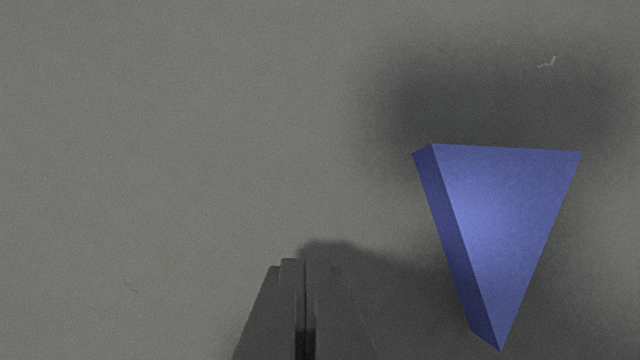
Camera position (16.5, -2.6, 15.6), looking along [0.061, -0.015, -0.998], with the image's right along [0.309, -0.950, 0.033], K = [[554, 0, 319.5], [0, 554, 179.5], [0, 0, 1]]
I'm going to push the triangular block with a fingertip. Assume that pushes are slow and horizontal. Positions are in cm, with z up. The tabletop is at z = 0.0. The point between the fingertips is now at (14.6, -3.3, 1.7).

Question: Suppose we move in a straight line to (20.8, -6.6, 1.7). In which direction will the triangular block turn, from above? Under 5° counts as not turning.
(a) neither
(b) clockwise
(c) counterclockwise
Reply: b
